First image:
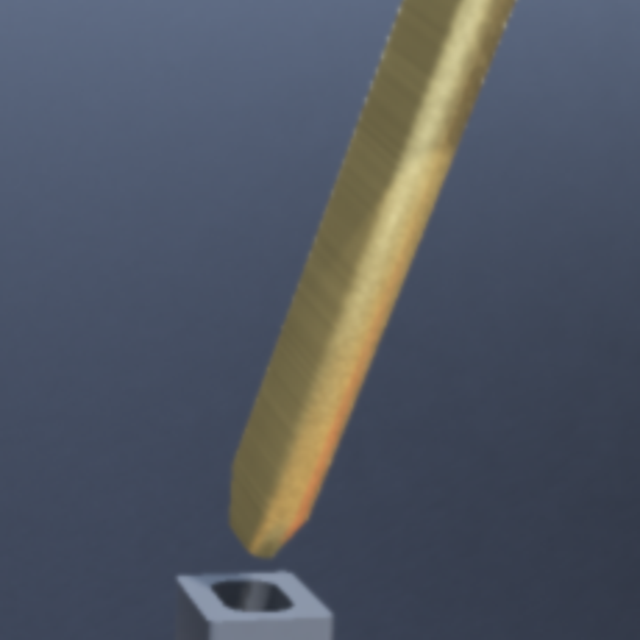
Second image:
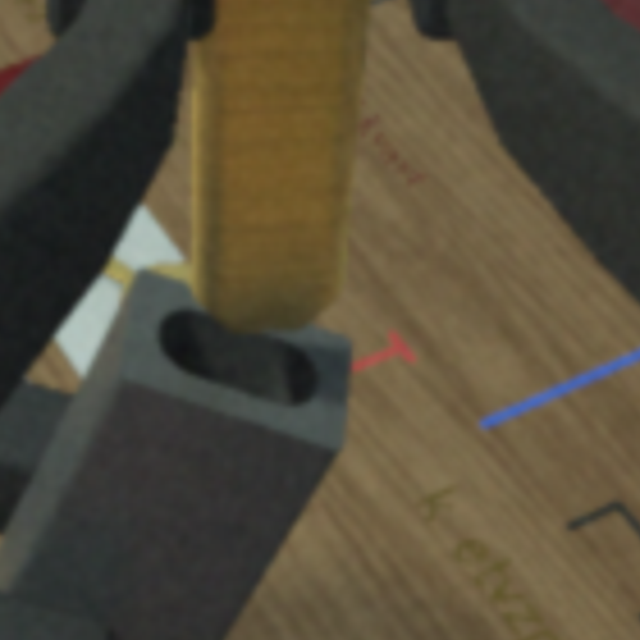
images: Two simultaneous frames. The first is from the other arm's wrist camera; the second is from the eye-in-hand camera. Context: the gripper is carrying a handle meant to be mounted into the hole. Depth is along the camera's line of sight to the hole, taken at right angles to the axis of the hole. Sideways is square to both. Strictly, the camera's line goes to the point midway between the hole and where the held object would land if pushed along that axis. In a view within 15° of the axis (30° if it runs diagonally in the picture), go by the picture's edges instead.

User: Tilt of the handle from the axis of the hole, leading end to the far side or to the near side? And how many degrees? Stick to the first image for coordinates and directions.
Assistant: Far side, 14 deg
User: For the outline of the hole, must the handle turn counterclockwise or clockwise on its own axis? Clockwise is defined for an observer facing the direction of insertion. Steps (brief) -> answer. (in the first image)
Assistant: Across its leading end, its midline runs from (237, 537) to (264, 540)
Matched to the hole, that would run from (236, 535) to (265, 541)
So it's rolled about 13° counterclockwise
Final answer: Clockwise
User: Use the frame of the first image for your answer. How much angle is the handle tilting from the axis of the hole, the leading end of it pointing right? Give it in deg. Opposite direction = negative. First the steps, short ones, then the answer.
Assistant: Leading end at (251, 538)
30 mm back along its center line: (412, 119)
If it were straight, that would be at (265, 86)
The difference has a component of 144.8 px right
At about 15.79 px/mm, that's 144.8 / 15.79 = 9.2 mm
Its tail end leans asin(9.2 / 30) = 18° that way, so its leading end points left
Final answer: -18
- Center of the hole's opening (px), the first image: (251, 595)
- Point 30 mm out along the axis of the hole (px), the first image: (264, 153)
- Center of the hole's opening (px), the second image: (238, 357)
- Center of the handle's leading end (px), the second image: (265, 315)
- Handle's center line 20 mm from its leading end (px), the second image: (275, 140)
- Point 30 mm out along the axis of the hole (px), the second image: (425, 18)
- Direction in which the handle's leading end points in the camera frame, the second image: [0.06, 0.63, 0.78]
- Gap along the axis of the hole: 4.1 mm
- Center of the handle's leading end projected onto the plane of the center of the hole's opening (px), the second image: (242, 357)
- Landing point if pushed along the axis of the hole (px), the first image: (249, 594)
